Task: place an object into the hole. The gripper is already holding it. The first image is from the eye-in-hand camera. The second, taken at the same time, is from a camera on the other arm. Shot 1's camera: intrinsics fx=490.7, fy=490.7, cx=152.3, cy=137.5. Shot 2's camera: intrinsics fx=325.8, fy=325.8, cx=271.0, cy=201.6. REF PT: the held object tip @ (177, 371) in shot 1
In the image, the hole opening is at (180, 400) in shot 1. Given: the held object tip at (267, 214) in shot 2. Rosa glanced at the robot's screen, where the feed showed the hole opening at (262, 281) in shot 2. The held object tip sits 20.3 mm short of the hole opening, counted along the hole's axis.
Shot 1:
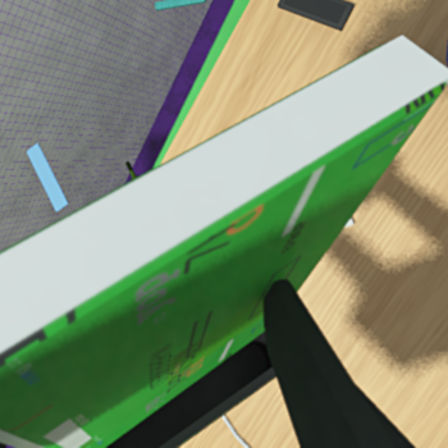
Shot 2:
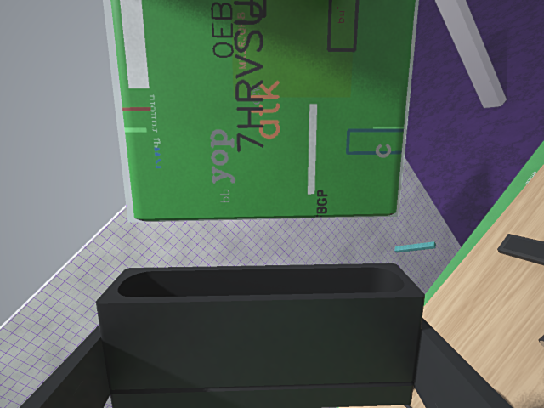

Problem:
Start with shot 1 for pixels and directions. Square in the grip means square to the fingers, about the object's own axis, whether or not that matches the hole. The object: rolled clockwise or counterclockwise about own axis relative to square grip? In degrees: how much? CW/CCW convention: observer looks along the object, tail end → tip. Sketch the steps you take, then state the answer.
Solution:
Across its tip, its midline runs from (169, 357) to (186, 384)
Square in the fingers, that would run from (176, 355) to (178, 387)
So it's rolled about 31° counterclockwise
=> Counterclockwise, 31°
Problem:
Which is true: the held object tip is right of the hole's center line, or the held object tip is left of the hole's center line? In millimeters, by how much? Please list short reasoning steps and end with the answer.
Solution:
Tip at (177, 371), hole at (180, 400)
Gap along the axis ≈ 20.3 mm
Pushed straight in, it lands at (175, 381)
Its miss has a component of 4.9 px left
Scale that way ≈ 2.66 px/mm
Offset = 4.9 / 2.66 = 1.8 mm
=> Left, 1.8 mm
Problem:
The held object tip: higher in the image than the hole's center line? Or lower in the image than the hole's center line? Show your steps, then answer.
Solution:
Tip at (177, 371), hole at (180, 400)
Gap along the axis ≈ 20.3 mm
Pushed straight in, it lands at (175, 381)
Its miss has a component of 19.9 px up in the image
Scale that way ≈ 2.96 px/mm
Offset = 19.9 / 2.96 = 6.7 mm
=> Higher
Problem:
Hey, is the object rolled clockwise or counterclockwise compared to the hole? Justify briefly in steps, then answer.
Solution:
Across its tip, its midline runs from (169, 357) to (186, 384)
Matched to the hole, that would run from (169, 357) to (185, 385)
So it's rolled about 2° counterclockwise
=> Counterclockwise
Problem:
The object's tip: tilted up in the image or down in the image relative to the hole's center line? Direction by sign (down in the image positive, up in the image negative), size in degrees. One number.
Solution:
+1
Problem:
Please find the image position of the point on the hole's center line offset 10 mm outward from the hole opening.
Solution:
(181, 397)
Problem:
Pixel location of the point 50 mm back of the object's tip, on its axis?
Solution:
(185, 333)
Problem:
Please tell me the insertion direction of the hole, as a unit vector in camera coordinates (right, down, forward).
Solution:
[-0.01, 0.57, 0.82]
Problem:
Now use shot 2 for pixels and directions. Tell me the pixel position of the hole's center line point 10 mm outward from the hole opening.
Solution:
(262, 252)
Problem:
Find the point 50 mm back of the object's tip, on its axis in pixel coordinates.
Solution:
(266, 49)
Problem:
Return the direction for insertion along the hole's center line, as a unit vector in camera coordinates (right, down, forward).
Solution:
[0.00, 0.97, 0.25]
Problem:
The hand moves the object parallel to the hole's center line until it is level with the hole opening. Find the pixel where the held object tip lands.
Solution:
(268, 271)
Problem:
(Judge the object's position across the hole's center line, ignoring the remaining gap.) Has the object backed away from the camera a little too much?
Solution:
Yes
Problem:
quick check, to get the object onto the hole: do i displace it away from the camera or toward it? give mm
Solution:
toward the camera, 6.7 mm
